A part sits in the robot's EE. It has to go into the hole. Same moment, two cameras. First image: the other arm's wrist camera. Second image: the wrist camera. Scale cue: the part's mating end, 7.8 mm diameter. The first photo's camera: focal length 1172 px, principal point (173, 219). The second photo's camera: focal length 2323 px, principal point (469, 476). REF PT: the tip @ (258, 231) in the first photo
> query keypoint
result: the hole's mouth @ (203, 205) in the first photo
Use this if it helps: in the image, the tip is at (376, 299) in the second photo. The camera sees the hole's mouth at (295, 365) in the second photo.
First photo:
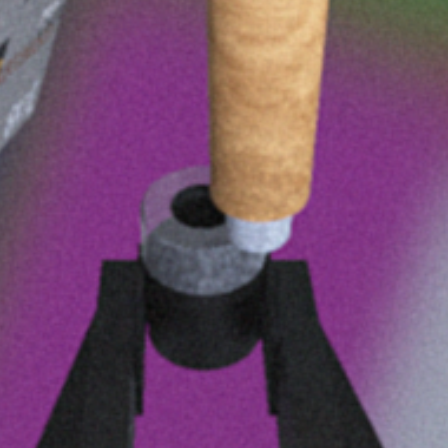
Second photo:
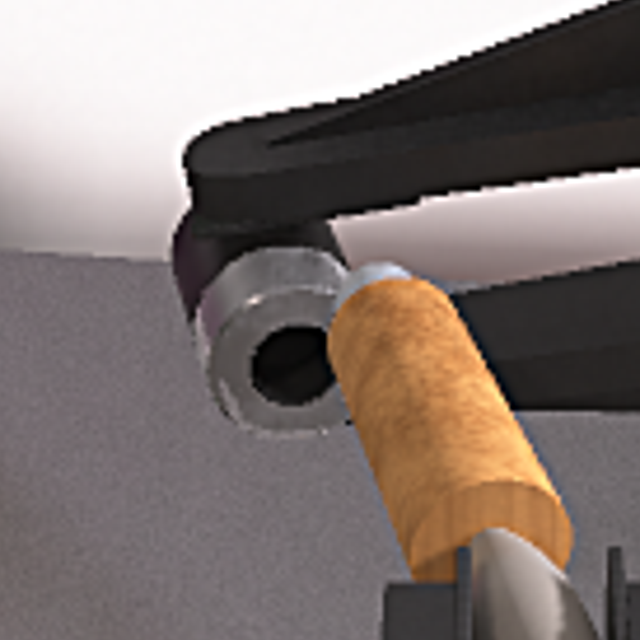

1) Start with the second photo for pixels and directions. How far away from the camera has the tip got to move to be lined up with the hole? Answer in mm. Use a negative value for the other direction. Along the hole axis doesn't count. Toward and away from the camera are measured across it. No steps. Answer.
5.1
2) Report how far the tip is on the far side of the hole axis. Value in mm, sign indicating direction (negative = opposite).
-5.1
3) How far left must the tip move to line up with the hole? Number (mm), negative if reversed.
9.1
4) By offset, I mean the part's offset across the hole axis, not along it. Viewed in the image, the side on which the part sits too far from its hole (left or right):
Right
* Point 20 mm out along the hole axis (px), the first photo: (202, 82)
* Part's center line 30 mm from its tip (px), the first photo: (265, 27)
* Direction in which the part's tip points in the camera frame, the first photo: [0.02, 0.72, 0.69]
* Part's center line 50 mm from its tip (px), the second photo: (522, 617)
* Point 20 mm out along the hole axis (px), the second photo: (339, 479)
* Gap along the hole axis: 3.1 mm
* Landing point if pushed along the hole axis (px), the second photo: (368, 283)
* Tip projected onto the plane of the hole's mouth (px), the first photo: (257, 249)
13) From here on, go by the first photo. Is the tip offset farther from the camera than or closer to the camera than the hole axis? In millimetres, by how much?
Closer, 7.8 mm
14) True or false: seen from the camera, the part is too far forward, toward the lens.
True
